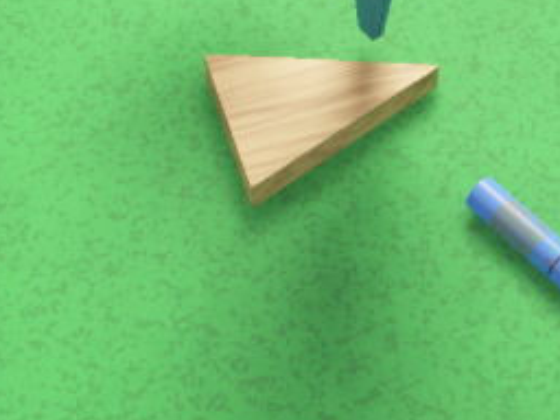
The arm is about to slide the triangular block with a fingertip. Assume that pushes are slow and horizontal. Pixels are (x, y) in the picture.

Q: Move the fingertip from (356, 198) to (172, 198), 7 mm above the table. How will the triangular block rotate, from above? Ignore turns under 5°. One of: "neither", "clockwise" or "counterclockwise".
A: clockwise
